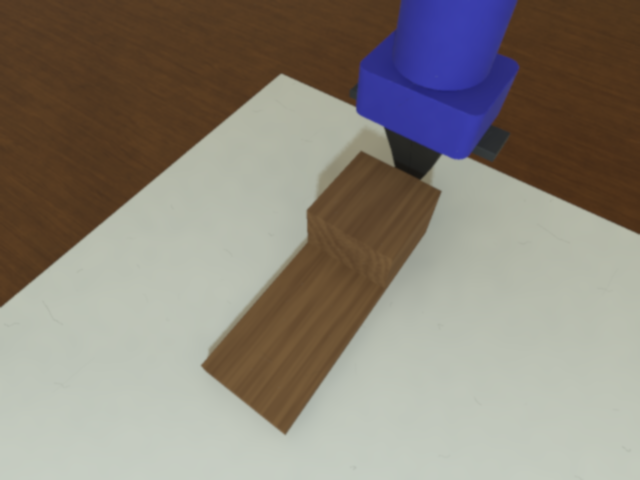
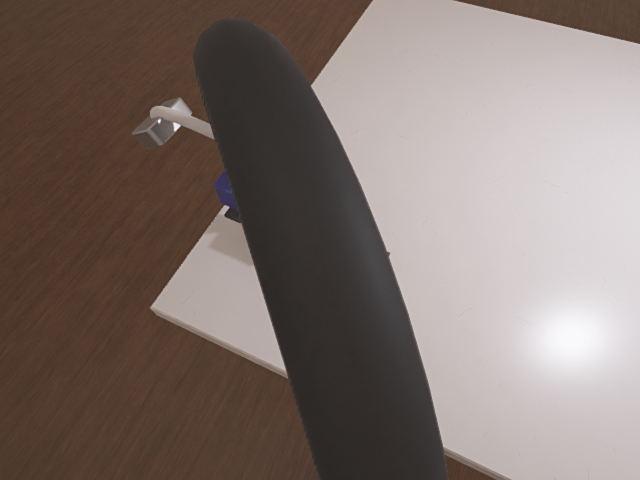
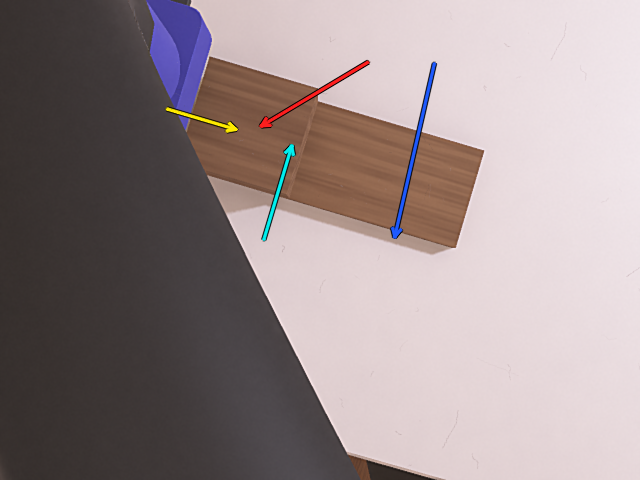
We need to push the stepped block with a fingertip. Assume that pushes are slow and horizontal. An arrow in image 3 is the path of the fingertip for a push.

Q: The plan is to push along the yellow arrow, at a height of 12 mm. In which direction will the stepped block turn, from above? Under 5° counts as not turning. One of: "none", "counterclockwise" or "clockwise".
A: none
